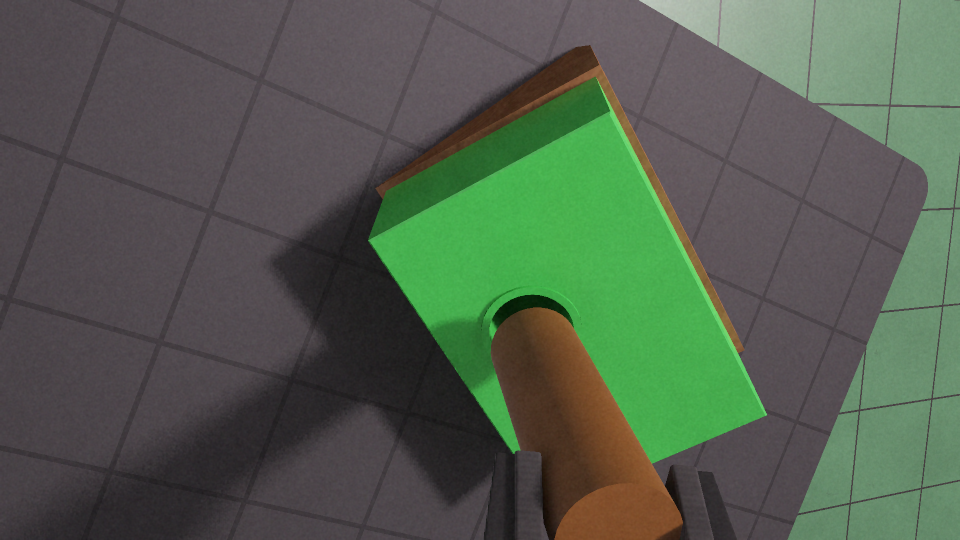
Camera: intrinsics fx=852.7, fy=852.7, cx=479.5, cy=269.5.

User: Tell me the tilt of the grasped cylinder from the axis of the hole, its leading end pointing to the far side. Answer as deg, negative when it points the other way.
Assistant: +6
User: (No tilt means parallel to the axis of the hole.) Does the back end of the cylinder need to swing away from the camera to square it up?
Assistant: Yes
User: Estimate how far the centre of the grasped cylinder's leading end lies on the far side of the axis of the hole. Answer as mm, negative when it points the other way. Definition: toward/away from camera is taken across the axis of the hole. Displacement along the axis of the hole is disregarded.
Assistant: -2.0
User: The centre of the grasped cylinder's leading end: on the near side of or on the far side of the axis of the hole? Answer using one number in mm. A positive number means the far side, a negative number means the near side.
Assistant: -2.0
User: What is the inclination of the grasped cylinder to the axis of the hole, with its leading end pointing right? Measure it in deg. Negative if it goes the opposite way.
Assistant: -9
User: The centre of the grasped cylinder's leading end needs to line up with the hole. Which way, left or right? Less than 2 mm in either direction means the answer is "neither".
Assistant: neither
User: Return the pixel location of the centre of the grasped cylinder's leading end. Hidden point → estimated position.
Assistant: (534, 348)
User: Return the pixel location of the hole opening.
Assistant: (531, 332)
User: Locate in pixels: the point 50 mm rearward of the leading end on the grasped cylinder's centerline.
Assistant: (578, 448)
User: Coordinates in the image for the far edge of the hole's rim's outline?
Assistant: (533, 368)
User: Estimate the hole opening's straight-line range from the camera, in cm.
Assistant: 23.7 cm
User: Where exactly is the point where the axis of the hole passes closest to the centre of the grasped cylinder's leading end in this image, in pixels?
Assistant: (532, 355)
